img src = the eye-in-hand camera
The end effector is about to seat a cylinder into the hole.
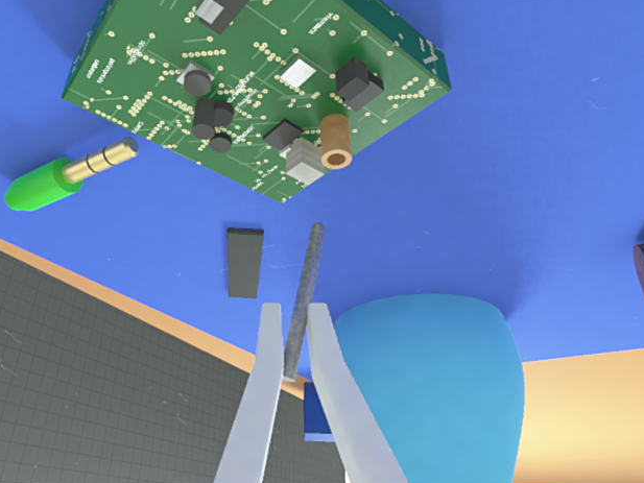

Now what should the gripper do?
Swing the cylinder's back end 12° to the right, pivoting on its tip. Move the cylinder 5.0 mm to the right and 23.0 mm toward the viewer. Then push it straight in.
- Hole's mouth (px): [336, 159]
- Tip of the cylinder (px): [319, 223]
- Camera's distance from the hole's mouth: 12.4 cm
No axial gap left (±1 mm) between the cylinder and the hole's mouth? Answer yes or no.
No
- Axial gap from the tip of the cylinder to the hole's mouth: 3.9 mm
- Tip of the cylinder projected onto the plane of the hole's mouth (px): [319, 212]
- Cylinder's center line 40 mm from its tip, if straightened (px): [323, 364]
